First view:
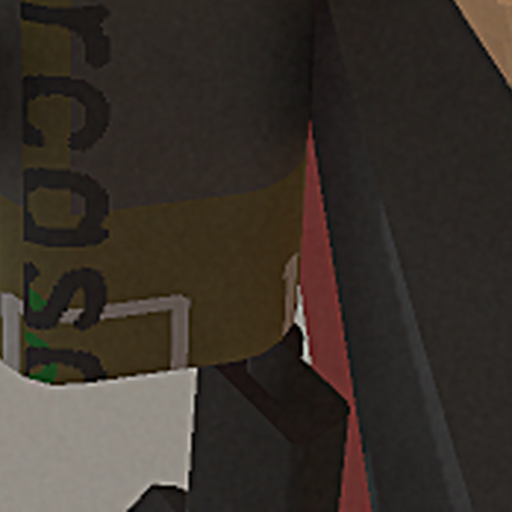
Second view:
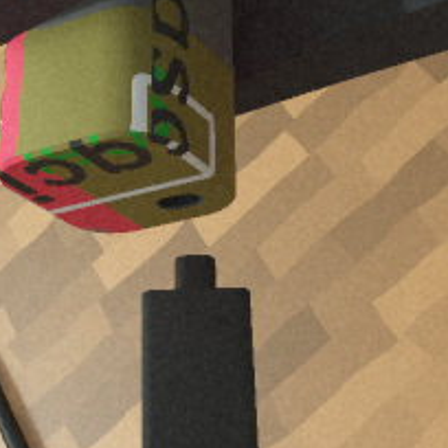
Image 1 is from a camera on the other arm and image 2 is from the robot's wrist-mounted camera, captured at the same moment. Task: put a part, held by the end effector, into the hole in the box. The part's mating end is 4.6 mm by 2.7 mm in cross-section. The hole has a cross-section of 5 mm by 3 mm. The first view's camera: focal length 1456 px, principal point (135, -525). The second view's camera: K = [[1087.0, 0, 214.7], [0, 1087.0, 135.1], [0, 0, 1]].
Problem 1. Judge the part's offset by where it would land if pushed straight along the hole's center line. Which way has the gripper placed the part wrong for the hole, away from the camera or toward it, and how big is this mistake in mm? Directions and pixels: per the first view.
Away from the camera, 2.0 mm.

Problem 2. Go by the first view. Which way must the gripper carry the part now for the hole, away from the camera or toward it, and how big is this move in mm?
Toward the camera, 2.0 mm.

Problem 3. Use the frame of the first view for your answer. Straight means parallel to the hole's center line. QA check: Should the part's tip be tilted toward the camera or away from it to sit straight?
The tip should be tilted 4° toward the camera.

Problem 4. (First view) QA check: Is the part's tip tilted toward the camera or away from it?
The tip is tilted 4° away from the camera.

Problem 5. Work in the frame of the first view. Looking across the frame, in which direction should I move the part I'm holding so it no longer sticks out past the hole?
To the left.

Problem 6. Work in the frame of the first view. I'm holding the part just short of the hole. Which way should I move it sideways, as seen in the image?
Left.

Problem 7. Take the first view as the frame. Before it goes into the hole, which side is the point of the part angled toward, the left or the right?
It's angled toward the right.

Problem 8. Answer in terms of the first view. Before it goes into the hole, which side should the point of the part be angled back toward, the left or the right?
It should be angled back toward the left.
